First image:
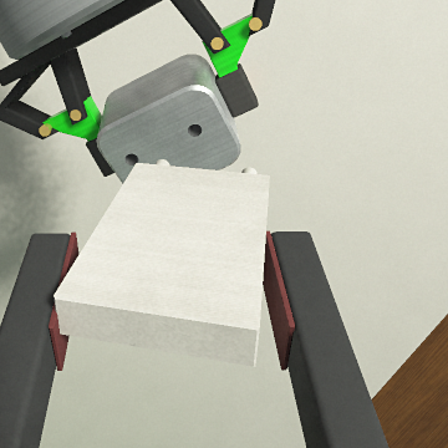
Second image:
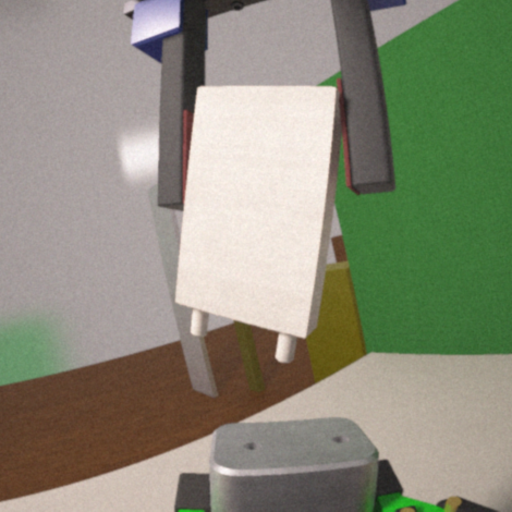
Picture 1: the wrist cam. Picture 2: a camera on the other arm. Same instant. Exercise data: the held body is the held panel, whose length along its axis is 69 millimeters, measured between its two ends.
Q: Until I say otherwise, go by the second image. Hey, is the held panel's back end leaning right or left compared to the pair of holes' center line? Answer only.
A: Right
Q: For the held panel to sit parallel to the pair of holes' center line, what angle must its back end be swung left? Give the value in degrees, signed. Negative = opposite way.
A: 8
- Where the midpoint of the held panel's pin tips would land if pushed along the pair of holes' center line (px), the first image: [199, 120]
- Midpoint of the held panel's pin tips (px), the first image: [205, 169]
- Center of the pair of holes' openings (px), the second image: [297, 443]
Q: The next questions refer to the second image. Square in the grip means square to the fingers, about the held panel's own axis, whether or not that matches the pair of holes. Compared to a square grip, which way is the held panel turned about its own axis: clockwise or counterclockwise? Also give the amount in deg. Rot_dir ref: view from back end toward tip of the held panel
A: Clockwise, 1°
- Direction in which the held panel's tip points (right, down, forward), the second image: [-0.11, 0.99, 0.04]
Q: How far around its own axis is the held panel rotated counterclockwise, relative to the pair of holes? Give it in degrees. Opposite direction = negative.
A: -28
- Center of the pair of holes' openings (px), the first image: [162, 145]
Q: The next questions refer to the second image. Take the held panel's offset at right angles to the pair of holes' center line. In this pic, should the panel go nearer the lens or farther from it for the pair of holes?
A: Farther
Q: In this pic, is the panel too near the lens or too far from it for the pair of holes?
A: Too near
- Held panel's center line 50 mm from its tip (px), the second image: [261, 161]
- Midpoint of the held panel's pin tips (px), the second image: [239, 347]
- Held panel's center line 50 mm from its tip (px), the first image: [172, 269]
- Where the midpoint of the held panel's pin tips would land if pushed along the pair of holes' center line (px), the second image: [241, 450]
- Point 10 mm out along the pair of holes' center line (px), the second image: [297, 413]
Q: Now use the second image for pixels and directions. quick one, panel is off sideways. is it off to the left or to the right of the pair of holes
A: to the left
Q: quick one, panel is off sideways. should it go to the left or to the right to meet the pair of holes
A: to the right
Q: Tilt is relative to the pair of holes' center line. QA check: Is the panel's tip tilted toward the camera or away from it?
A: The tip is tilted 11° away from the camera.
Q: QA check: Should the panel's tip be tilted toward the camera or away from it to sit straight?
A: The tip should be tilted 11° toward the camera.
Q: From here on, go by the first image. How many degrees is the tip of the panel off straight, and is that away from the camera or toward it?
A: 8°, away from the camera
